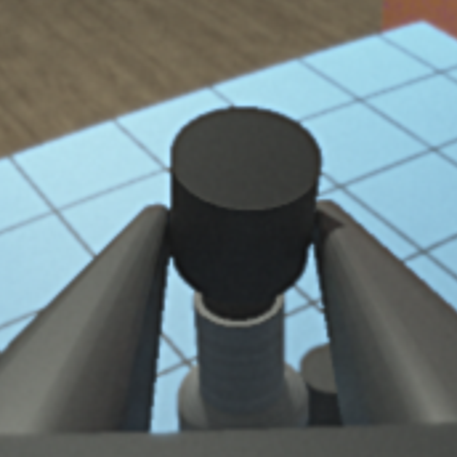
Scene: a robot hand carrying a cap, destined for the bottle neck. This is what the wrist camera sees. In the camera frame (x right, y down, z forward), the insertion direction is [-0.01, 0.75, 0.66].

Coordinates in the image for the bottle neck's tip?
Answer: (239, 295)
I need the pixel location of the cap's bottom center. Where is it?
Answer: (239, 251)
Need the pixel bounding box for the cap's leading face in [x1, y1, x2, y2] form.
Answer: [170, 202, 308, 305]
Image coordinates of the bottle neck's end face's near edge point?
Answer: (239, 327)
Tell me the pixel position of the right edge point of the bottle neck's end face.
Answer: (285, 294)
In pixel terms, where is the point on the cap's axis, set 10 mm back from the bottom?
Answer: (243, 199)
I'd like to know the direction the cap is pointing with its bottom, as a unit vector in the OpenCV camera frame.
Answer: [-0.09, 0.63, 0.77]
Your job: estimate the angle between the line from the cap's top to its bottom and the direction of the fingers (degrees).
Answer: 64
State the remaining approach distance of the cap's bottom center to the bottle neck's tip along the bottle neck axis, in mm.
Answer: 12.4 mm
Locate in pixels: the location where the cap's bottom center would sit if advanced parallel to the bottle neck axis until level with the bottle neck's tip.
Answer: (241, 320)
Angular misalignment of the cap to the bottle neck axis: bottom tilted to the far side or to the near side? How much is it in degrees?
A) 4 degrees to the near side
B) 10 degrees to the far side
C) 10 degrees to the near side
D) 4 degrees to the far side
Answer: B
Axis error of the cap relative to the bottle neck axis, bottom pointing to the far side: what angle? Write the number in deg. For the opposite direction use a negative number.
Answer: 10
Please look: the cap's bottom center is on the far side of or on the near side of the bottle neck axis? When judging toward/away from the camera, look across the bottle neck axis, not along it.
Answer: Near side
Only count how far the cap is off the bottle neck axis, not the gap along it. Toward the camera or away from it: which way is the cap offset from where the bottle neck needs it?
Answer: Toward
